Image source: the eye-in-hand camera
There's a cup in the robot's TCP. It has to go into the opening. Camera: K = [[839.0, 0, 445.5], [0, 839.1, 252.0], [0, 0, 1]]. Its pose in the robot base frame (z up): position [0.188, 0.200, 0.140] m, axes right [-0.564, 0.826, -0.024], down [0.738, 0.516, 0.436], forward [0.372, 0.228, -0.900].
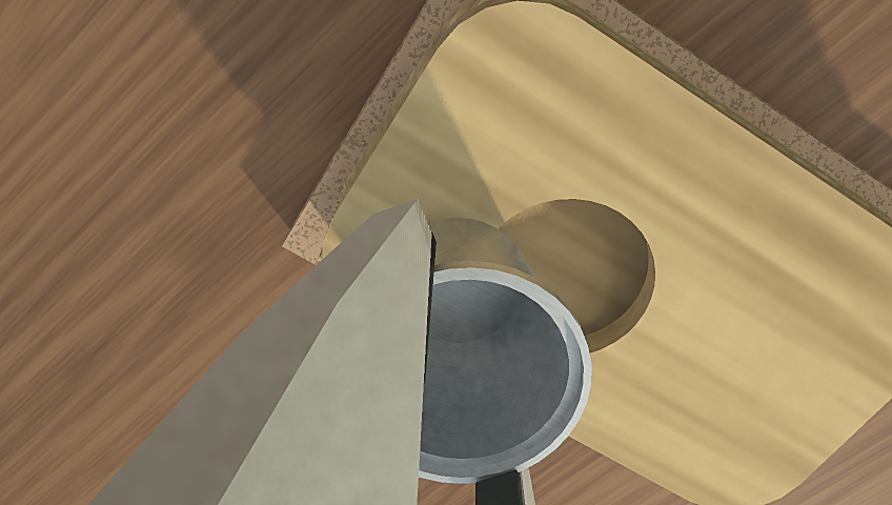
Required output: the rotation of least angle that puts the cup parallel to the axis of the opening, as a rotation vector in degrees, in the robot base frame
[1, 3, 0]

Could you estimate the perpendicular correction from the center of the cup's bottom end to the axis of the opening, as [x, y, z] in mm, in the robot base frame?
[-9.6, 13.9, 0.0]
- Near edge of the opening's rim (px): (559, 199)
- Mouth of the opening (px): (565, 281)
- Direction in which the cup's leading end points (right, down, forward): [-0.03, -0.40, 0.91]
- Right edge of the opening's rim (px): (655, 273)

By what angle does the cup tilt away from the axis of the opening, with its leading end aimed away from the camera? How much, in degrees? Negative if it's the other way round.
1.7

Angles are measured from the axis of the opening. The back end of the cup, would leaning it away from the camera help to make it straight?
Yes
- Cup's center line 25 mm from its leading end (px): (464, 368)
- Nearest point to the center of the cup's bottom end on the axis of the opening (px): (565, 284)

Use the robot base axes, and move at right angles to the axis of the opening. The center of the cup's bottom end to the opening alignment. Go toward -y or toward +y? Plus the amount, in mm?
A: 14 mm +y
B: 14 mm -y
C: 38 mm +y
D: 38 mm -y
A

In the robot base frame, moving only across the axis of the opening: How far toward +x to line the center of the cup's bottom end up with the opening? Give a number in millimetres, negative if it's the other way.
-10
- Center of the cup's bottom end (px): (456, 283)
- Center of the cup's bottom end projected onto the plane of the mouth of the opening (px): (456, 281)
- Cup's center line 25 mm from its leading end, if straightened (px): (454, 375)

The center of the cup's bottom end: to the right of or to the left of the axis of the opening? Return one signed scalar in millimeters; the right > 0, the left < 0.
-17

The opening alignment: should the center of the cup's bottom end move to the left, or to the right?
Right
